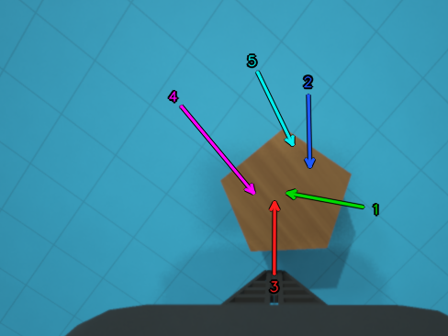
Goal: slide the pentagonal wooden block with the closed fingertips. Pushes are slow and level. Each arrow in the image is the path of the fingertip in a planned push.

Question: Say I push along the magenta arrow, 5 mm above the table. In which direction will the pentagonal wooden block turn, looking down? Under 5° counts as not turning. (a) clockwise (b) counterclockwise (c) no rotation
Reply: b
